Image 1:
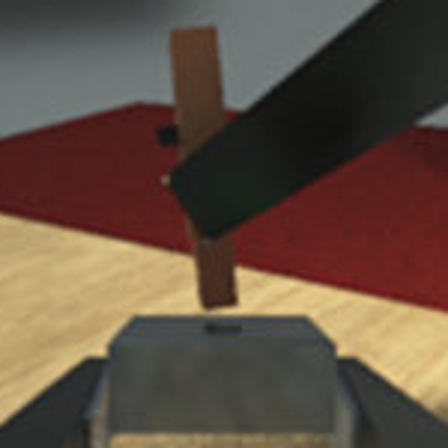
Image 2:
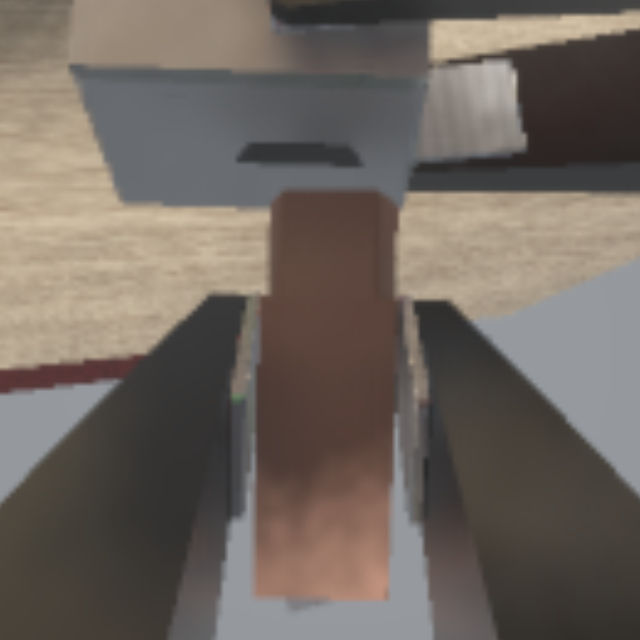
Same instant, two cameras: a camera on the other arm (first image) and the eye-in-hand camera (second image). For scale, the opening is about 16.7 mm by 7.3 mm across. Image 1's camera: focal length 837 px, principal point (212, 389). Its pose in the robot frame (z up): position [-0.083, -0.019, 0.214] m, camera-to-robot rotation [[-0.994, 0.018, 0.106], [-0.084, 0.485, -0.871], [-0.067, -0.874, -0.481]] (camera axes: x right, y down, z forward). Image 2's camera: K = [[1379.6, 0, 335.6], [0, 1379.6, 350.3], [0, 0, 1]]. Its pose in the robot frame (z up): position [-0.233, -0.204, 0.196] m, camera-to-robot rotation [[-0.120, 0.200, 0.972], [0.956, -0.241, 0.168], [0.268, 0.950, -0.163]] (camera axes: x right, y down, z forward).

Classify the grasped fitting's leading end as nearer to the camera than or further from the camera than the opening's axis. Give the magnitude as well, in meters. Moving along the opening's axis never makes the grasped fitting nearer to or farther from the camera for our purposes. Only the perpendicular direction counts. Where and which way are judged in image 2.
0.0009 m further
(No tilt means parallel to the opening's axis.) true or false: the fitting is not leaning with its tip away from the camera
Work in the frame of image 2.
true
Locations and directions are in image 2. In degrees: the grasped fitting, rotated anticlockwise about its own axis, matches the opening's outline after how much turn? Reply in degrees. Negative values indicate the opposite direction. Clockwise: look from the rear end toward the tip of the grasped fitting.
-4
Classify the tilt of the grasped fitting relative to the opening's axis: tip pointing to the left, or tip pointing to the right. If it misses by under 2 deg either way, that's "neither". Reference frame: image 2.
neither
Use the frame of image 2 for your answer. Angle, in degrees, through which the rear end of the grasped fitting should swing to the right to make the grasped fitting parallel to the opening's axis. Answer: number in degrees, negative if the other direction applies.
0
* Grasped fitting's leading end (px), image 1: (218, 305)
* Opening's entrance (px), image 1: (222, 328)
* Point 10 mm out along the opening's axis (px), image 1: (222, 279)
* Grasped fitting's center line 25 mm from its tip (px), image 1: (205, 176)
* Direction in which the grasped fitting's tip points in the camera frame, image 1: [0.10, 0.97, 0.20]
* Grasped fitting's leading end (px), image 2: (332, 196)
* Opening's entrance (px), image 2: (299, 154)
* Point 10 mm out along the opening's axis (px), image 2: (296, 229)
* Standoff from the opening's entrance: 0.0052 m
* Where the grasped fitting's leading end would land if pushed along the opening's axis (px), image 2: (333, 158)
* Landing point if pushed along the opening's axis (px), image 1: (218, 331)
